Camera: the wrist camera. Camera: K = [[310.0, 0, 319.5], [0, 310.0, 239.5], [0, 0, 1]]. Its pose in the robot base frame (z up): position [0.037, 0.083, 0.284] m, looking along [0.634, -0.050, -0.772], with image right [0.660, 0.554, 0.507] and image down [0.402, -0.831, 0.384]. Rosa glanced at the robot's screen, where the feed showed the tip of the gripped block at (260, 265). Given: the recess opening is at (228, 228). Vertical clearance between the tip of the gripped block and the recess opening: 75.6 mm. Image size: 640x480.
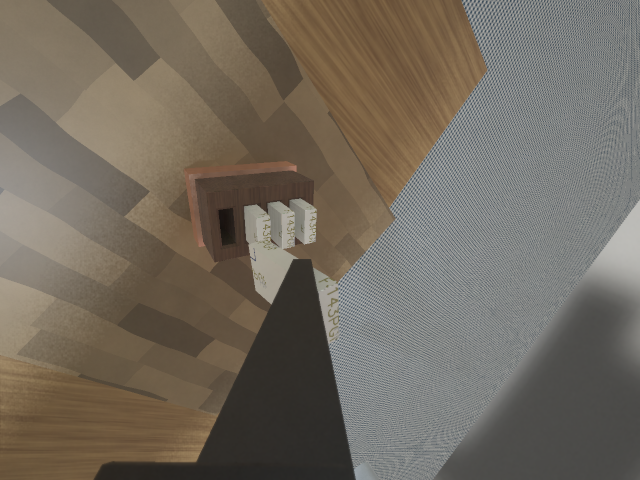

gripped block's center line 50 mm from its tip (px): (315, 305)
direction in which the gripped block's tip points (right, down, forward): [-0.62, -0.30, 0.73]
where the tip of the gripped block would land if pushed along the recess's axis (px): (223, 219)

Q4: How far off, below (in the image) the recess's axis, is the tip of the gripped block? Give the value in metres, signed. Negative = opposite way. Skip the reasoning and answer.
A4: -0.0073

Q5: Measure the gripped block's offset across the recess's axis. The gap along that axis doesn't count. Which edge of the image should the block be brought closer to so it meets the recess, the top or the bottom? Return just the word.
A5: bottom

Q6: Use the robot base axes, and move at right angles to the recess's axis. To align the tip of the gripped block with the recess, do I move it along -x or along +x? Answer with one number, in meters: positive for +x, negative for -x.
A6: 0.0064

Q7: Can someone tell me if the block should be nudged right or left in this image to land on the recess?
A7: It should be nudged right.

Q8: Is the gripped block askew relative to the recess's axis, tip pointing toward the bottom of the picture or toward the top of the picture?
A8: down

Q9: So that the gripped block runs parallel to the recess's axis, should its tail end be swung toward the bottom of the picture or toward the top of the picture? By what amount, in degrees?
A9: down, 3°

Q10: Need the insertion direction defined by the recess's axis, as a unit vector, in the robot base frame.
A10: [0.00, 0.00, -1.00]

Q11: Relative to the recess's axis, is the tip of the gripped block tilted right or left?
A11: left

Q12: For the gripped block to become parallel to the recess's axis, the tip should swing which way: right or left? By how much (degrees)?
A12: right, 8°

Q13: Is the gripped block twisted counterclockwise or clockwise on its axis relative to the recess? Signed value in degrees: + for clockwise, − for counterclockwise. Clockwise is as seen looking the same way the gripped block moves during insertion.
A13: -3
